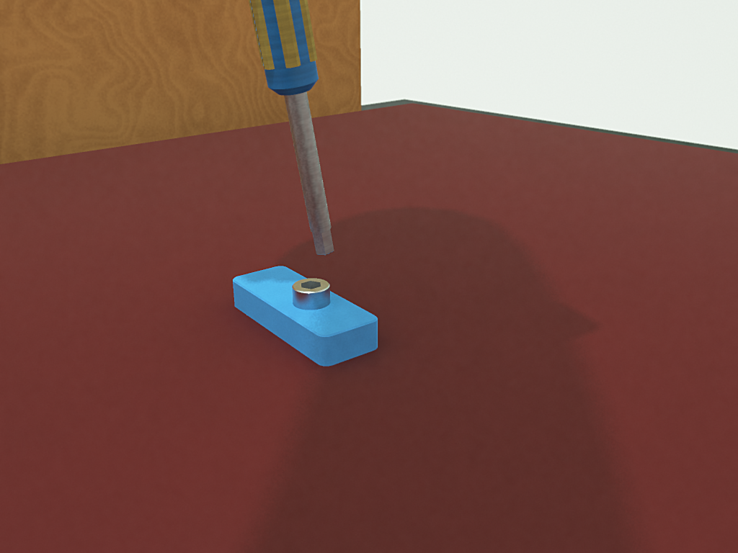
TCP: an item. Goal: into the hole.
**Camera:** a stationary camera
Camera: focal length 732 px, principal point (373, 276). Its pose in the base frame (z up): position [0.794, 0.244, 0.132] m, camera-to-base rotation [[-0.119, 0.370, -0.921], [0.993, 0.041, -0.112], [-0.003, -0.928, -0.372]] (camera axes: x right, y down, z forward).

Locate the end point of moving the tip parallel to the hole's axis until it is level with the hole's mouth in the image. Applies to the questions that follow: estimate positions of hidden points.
(325, 280)
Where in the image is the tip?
(325, 251)
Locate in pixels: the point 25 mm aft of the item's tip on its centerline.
(314, 193)
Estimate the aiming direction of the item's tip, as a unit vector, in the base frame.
[-0.12, 0.12, -0.99]
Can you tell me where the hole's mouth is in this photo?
(310, 284)
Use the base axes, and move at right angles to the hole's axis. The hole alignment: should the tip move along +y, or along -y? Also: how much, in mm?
5.2 mm -y
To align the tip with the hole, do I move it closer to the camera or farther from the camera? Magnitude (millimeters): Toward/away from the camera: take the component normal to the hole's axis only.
3.7 mm closer
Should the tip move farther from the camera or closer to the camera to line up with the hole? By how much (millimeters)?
3.7 mm closer
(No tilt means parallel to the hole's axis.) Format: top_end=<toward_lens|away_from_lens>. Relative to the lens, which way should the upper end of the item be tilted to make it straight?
top_end=away_from_lens
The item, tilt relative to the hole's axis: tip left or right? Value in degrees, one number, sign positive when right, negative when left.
+8.2
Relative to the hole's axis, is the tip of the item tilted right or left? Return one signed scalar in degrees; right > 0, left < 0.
+8.2
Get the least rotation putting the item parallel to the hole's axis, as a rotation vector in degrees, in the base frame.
[-7, -7, 0]
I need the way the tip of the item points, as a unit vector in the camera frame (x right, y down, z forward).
[0.14, 0.88, 0.46]
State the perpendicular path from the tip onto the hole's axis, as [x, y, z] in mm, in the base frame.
[4.9, -5.2, 0.0]
